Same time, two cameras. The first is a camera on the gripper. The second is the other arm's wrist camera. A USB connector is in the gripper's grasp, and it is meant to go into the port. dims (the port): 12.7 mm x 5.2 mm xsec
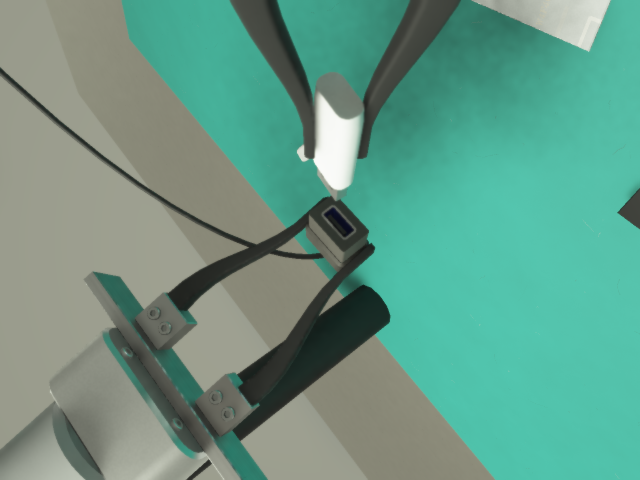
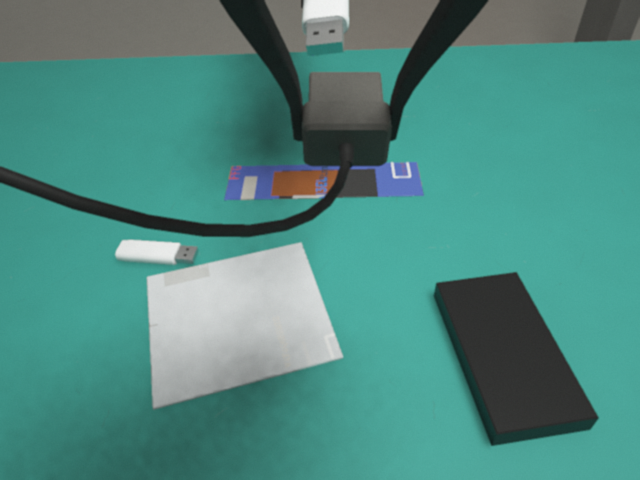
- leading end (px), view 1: (331, 185)
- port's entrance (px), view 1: (338, 222)
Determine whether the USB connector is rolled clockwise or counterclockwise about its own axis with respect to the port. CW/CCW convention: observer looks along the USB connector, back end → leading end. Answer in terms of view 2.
clockwise
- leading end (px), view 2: (324, 48)
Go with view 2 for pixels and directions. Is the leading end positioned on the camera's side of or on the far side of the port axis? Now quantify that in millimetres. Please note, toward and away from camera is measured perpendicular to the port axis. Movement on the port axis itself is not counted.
0.6 mm to the far side
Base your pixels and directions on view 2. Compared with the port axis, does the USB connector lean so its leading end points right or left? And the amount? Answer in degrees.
1° left
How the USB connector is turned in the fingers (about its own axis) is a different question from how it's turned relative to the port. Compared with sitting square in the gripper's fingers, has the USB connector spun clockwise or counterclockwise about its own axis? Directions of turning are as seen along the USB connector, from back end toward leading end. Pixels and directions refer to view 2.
counterclockwise
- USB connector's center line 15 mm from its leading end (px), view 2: (325, 21)
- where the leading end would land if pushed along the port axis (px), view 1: (330, 209)
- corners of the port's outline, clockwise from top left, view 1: (322, 214), (333, 206), (354, 230), (344, 238)
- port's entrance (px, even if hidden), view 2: (344, 90)
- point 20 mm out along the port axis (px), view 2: (343, 49)
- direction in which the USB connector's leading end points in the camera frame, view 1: [-0.03, 0.33, 0.94]
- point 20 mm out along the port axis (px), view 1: (341, 200)
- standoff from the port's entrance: 21.3 mm
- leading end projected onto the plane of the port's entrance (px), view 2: (324, 92)
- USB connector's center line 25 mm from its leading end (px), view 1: (335, 148)
